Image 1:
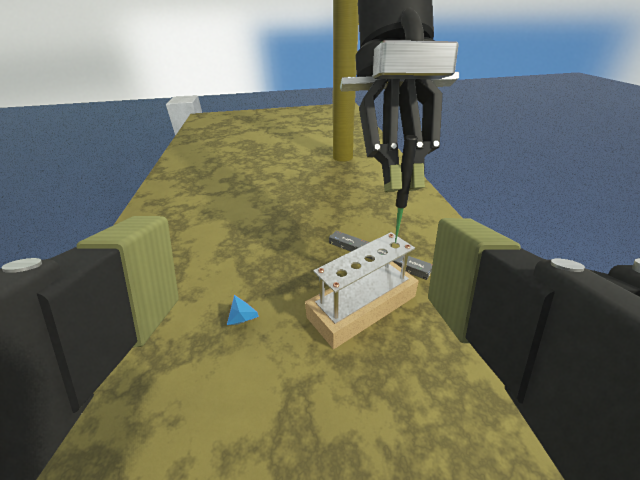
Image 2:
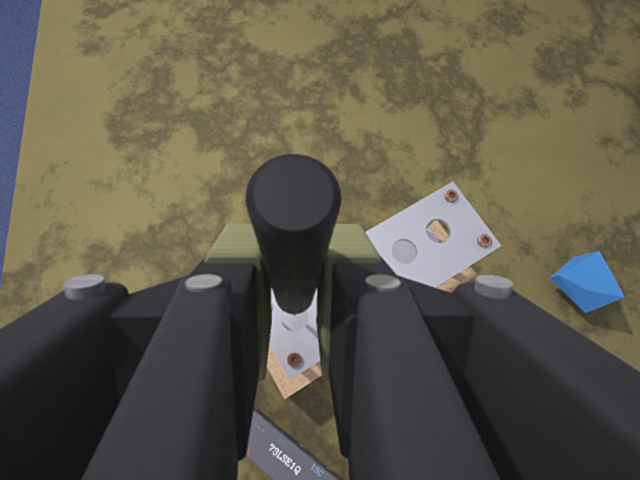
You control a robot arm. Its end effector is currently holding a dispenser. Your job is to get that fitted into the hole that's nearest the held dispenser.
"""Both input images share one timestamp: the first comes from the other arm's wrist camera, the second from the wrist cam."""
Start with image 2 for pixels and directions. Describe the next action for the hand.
It's lined up and straight, so slide it straight in.

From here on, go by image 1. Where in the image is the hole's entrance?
(394, 245)

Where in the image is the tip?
(395, 242)

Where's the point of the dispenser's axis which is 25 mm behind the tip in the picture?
(398, 223)

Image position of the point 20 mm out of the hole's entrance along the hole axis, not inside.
(397, 230)

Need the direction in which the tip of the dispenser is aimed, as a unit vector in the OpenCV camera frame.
[0.03, 0.80, 0.60]

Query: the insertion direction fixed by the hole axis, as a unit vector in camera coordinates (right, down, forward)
[0.03, 0.80, 0.60]

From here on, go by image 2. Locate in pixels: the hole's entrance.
(294, 317)

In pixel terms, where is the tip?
(294, 314)

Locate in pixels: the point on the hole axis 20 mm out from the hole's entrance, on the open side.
(294, 311)

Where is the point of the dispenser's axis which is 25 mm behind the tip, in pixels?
(294, 305)

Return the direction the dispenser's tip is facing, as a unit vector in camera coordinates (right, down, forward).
[-0.04, 0.27, 0.96]

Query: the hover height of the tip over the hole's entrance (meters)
0.004

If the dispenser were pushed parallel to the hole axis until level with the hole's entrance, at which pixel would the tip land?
(294, 315)

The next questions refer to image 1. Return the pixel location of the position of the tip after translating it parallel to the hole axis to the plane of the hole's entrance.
(395, 245)
